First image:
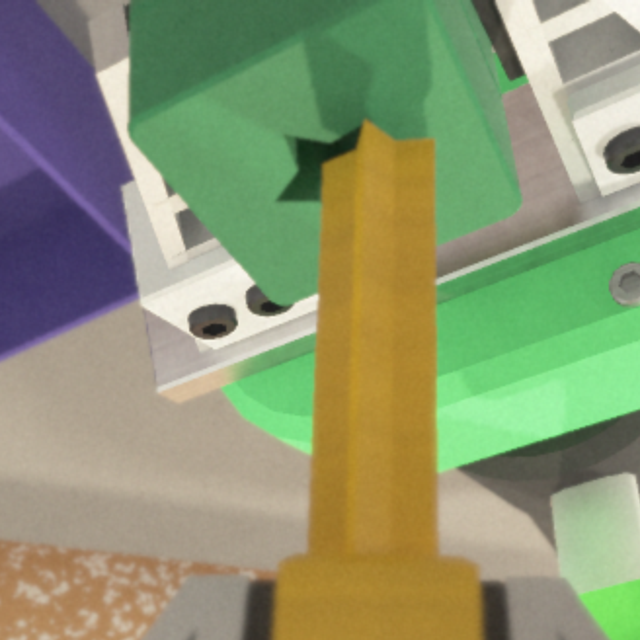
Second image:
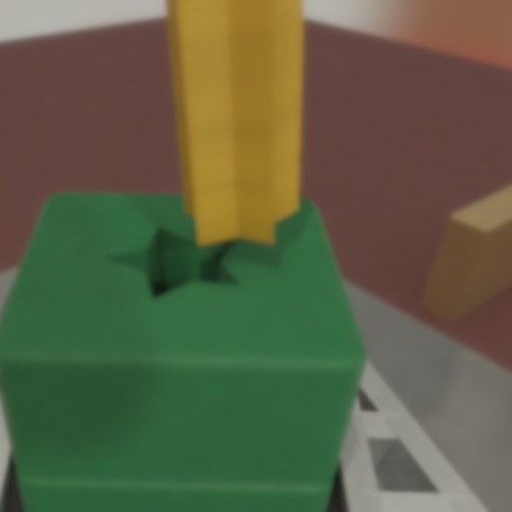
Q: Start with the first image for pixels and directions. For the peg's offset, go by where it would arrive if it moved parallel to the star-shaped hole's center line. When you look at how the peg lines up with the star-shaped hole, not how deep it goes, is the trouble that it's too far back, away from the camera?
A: No

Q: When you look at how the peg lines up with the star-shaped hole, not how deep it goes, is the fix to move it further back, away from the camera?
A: Yes

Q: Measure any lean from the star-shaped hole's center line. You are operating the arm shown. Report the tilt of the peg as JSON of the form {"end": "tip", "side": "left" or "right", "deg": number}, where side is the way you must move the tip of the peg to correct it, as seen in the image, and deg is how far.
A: {"end": "tip", "side": "left", "deg": 6}

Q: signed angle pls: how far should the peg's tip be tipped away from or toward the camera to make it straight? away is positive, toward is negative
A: +3°

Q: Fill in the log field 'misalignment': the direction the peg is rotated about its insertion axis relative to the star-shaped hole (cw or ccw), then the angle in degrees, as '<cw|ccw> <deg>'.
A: cw 26

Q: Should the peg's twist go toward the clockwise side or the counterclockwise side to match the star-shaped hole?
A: counterclockwise

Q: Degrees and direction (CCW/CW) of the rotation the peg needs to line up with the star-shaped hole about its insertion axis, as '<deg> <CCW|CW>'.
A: 26 CCW

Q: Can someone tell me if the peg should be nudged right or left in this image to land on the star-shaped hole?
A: It should be nudged left.
